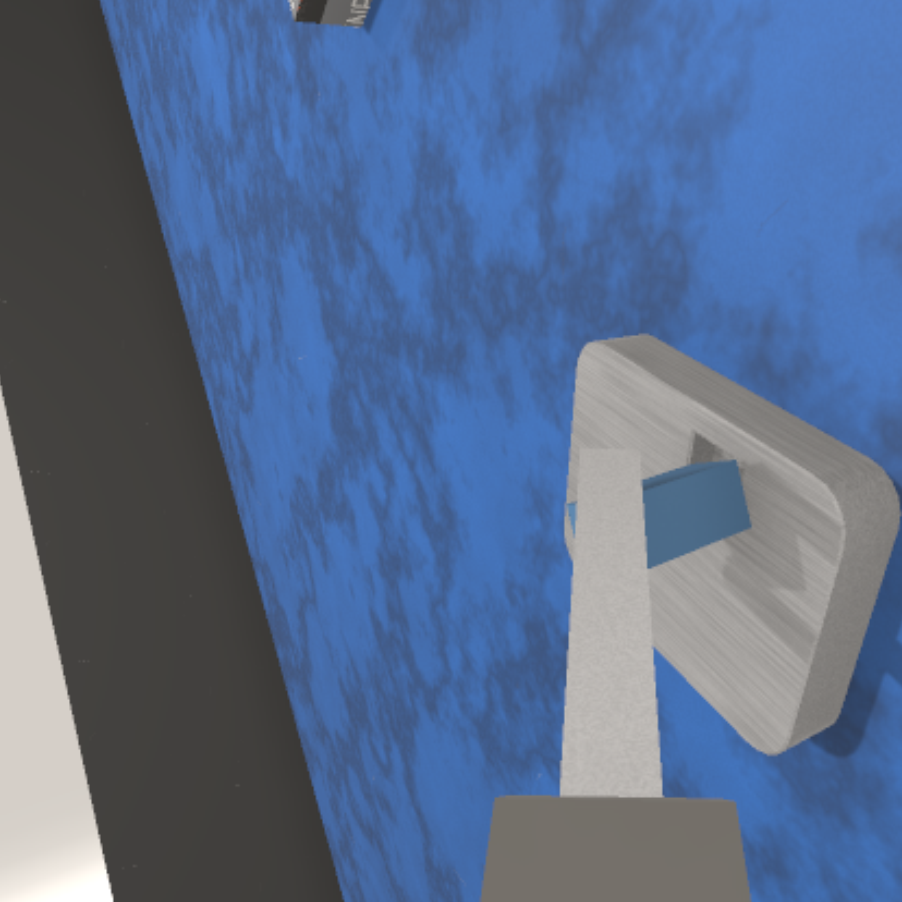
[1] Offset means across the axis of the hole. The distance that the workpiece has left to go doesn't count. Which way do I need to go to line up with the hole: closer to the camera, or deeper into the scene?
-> Deeper into the scene.
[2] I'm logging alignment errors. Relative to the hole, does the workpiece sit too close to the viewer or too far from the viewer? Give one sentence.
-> It sits too close to the viewer.
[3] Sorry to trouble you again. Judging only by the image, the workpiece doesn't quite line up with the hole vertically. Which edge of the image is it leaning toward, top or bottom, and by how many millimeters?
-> Bottom, 3 mm
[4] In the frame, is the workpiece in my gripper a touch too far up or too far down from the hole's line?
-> down
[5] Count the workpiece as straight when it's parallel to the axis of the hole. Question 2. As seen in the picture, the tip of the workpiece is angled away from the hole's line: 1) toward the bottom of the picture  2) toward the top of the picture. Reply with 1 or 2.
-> 2
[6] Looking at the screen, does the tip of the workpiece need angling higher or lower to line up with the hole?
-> Lower
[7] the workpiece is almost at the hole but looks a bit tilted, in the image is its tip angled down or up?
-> its tip is angled up.
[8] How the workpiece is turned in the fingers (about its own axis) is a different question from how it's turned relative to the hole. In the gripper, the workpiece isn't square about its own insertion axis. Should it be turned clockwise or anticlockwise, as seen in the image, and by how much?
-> clockwise, 30°
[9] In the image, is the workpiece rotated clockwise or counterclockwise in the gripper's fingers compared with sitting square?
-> counterclockwise
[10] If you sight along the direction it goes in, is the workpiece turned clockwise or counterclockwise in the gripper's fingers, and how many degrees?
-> Counterclockwise, 30 degrees
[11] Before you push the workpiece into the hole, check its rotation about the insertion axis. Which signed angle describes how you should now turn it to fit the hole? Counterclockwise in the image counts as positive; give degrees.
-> -30°
